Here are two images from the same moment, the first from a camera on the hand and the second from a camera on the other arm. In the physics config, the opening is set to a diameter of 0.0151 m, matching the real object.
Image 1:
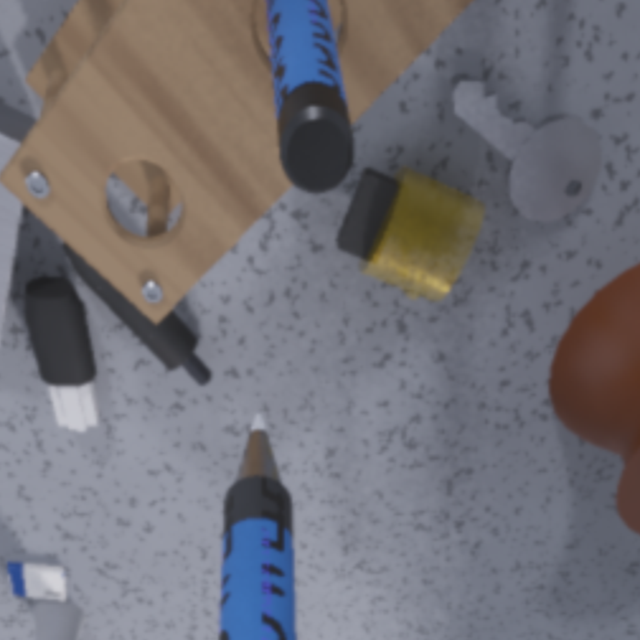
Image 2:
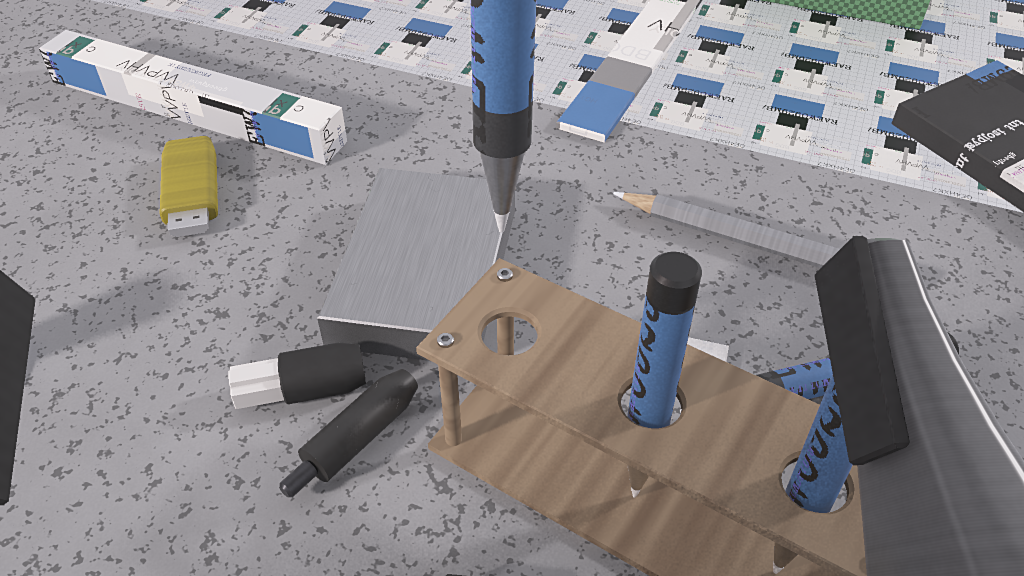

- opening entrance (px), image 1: (143, 204)
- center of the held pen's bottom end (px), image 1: (258, 416)
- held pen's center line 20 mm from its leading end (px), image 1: (258, 494)
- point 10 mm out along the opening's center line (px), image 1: (141, 230)
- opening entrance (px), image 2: (509, 330)
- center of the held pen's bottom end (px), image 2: (501, 230)
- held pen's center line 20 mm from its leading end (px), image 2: (502, 150)
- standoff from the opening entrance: 57.1 mm
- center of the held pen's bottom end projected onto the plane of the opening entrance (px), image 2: (503, 399)
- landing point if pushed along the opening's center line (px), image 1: (250, 241)

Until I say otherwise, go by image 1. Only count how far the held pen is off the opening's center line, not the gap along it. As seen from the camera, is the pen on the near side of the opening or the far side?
far

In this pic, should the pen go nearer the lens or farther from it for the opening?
Nearer

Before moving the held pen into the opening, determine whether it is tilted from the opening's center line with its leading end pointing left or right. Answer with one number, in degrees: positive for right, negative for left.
1.9

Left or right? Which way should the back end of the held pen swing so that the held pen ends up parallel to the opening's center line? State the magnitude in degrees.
1.9 degrees right

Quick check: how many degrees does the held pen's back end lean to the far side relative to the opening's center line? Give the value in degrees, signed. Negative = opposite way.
-1.1
